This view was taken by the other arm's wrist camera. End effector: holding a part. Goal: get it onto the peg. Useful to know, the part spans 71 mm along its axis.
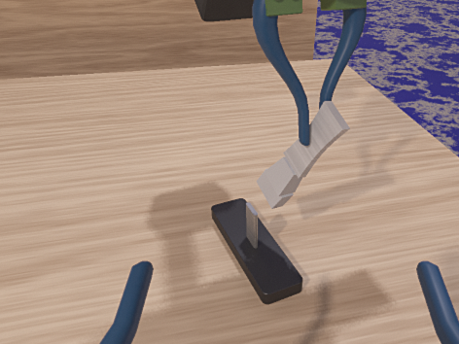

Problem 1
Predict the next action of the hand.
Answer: Tilt the part's top 26° to the left and 17° further from the camera, pivoting on its lower end. Roll it 10° clockwise, as seen from its top. Shift the part 10.8 mm to the left and 5.0 mm nearer to the camera. Then guide it straight on.
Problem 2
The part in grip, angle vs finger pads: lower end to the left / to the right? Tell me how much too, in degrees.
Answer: Left, 17°
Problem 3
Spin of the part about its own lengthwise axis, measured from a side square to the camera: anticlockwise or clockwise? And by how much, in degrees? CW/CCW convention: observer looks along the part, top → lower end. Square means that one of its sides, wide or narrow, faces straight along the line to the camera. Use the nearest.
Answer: Clockwise, 27°
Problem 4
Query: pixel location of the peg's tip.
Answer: x=251, y=208
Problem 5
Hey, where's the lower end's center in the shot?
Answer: x=269, y=193
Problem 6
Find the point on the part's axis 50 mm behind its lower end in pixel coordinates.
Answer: x=313, y=142
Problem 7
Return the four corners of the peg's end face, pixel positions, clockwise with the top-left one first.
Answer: x=245, y=203, x=249, y=202, x=258, y=214, x=254, y=215
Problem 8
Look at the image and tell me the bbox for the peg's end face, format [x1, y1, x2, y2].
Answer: [245, 202, 258, 215]
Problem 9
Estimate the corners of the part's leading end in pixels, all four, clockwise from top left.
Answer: x=255, y=181, x=267, y=178, x=283, y=206, x=271, y=209
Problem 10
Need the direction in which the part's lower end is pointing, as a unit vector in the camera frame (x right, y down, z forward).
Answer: [-0.47, 0.51, 0.72]
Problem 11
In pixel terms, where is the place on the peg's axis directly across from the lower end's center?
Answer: x=251, y=198
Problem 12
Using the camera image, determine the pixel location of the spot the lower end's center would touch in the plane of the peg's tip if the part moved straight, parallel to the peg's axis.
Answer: x=269, y=203
